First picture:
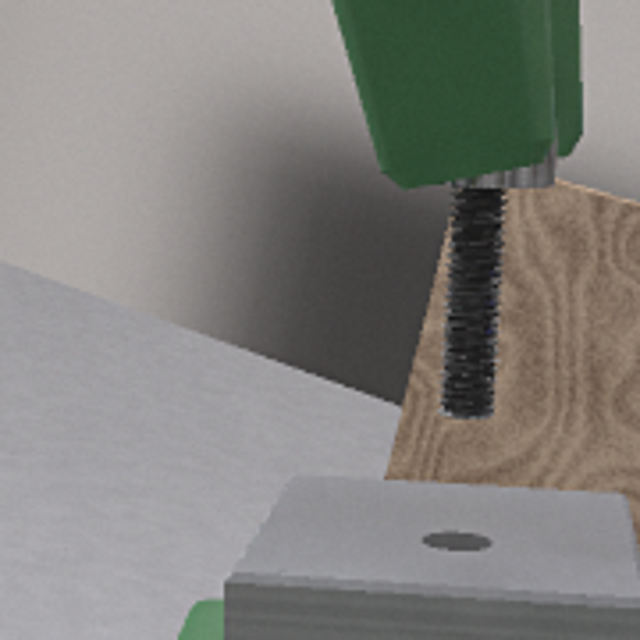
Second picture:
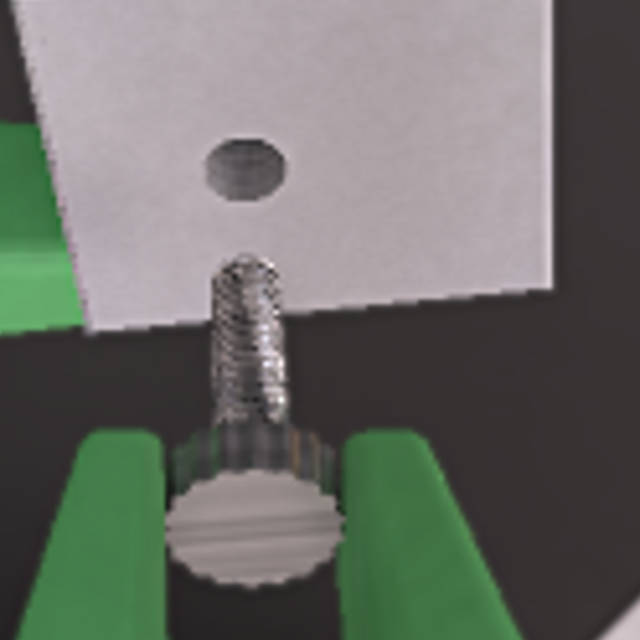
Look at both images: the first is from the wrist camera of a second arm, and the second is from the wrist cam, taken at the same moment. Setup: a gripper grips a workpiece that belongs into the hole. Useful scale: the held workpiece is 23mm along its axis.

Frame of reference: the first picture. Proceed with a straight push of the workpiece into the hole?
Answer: Yes. It's lined up and straight, so slide it straight in.
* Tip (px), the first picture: (466, 414)
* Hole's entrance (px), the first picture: (457, 541)
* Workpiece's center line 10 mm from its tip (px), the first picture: (473, 293)
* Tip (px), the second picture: (245, 279)
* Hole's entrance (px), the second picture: (244, 170)
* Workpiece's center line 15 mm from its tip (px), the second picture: (250, 437)
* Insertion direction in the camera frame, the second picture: [-0.02, -0.79, 0.62]
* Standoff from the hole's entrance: 11 mm
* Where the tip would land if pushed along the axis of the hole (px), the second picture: (241, 172)
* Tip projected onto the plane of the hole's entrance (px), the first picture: (458, 542)
